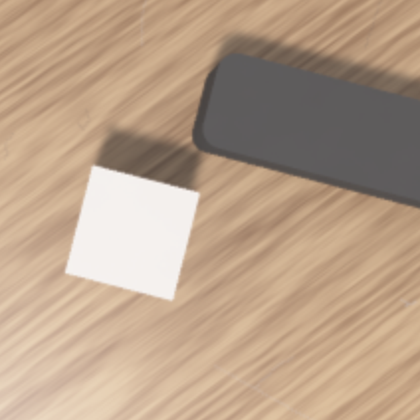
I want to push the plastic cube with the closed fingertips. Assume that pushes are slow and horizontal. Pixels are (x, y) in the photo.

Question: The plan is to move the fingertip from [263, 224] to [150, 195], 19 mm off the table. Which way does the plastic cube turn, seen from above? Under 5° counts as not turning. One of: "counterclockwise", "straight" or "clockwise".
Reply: counterclockwise
